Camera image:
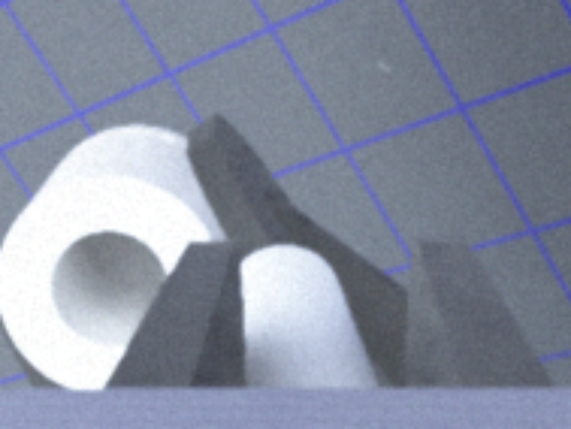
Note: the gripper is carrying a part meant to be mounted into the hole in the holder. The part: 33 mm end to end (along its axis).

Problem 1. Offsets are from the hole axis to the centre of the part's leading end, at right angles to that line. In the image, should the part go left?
Yes

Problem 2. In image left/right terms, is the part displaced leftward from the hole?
No

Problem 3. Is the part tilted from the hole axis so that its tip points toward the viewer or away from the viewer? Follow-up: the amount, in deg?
Toward, 2.2°

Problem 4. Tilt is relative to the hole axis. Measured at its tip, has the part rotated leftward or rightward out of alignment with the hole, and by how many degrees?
Leftward, 8.2°

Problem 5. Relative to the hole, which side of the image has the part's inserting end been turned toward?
Left

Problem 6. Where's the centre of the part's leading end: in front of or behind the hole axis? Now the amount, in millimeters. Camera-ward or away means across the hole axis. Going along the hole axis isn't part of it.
In front, 3.8 mm

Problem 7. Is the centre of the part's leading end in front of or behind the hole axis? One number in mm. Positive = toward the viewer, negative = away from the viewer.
3.8

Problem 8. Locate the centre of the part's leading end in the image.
(282, 301)

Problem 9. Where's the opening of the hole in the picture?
(110, 289)

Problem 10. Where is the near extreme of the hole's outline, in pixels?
(124, 232)

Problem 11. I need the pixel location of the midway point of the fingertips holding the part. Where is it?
(325, 372)

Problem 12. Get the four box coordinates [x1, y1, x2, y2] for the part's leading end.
[224, 245, 339, 354]

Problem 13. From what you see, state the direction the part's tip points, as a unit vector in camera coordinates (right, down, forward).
[-0.04, -0.40, 0.92]

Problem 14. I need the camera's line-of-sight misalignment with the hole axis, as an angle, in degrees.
17.4°

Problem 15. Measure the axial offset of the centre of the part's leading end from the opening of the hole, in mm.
3.3 mm

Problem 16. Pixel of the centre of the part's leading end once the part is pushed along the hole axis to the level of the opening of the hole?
(283, 289)

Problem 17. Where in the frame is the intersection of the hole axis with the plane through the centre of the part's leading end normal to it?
(104, 300)
